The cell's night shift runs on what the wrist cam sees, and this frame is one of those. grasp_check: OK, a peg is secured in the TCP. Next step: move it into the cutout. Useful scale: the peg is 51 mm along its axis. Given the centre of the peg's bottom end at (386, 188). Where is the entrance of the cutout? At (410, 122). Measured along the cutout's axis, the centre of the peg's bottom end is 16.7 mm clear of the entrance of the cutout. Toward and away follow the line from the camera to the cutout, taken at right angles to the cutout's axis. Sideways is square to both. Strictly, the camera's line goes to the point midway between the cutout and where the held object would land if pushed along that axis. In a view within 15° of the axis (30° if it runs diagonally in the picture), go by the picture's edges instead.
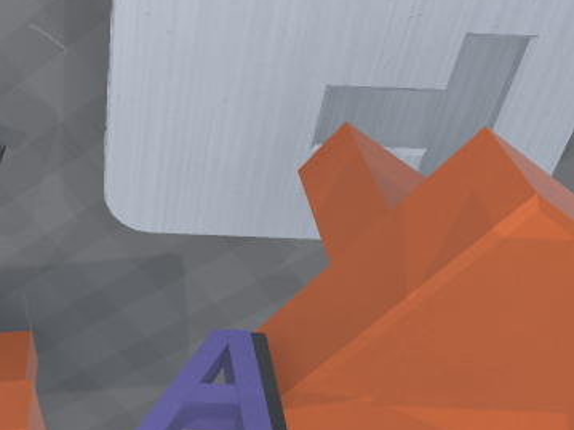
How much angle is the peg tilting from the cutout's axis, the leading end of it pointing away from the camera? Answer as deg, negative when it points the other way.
0

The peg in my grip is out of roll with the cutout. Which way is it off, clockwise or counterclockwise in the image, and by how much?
Clockwise, by 32°.

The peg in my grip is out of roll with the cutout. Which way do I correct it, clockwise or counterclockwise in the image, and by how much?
Counterclockwise, by 32°.
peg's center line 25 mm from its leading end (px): (431, 278)
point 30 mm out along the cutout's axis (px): (465, 212)
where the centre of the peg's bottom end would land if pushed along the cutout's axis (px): (363, 141)
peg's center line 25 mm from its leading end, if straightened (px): (431, 278)
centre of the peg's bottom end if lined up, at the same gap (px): (438, 169)
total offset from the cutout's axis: 8.7 mm
